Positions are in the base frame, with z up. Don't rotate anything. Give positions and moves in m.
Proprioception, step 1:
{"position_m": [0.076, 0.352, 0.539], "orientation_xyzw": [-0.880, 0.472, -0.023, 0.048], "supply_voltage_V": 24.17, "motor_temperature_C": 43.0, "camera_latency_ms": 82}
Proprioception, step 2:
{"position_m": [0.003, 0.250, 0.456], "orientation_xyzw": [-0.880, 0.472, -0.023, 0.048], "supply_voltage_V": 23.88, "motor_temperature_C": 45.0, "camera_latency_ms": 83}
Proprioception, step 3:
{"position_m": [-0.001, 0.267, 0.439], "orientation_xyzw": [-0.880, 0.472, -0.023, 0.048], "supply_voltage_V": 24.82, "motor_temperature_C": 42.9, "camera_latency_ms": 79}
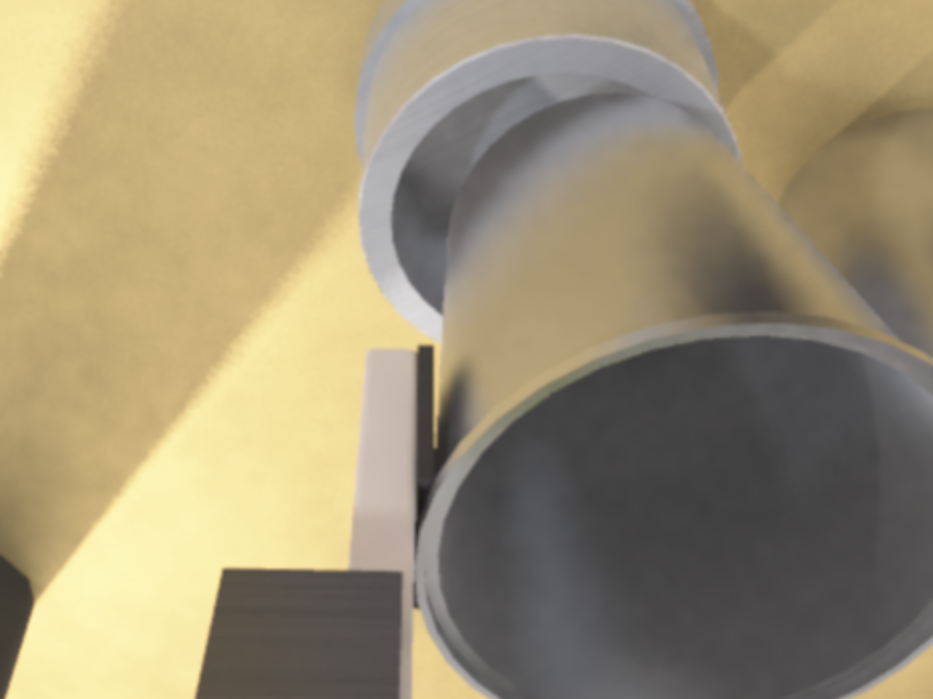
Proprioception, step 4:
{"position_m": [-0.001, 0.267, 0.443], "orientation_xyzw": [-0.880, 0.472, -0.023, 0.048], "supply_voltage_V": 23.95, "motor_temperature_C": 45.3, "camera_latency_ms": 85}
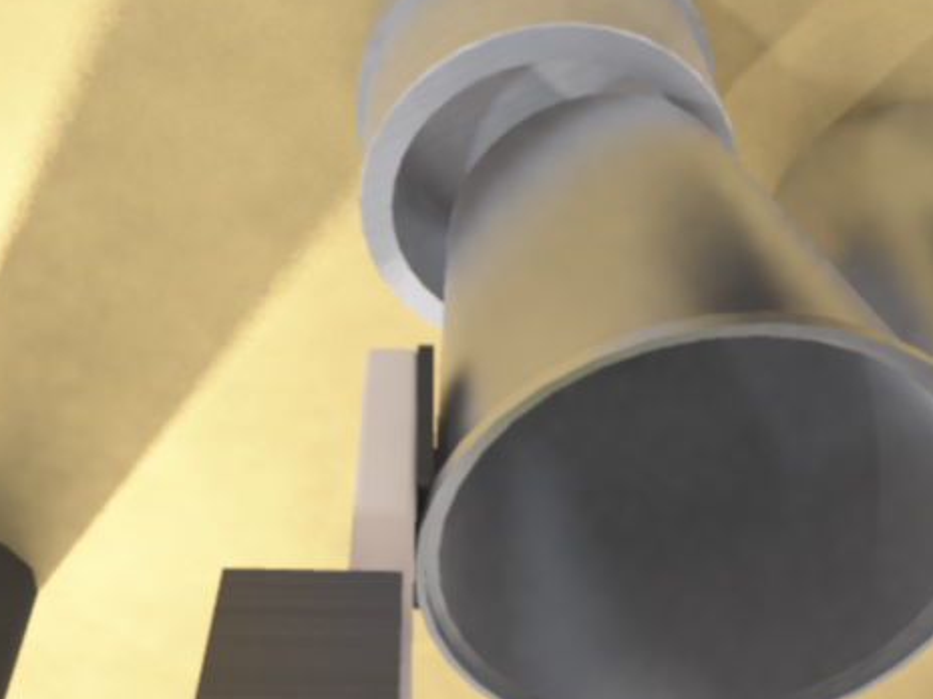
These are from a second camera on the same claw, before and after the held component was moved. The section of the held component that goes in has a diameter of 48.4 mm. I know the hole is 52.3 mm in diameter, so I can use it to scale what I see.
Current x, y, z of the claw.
[-0.001, 0.267, 0.443]

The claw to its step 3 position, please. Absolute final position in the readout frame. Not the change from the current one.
[-0.001, 0.267, 0.439]

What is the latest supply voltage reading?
23.95 V
